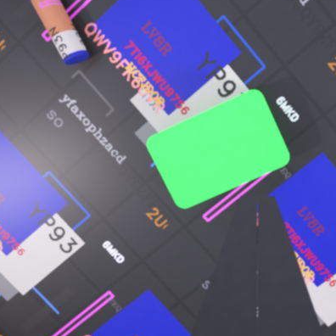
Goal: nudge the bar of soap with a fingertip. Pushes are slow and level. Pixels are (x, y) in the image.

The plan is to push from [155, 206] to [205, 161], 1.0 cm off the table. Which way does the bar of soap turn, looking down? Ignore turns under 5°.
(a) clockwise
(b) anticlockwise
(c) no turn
c
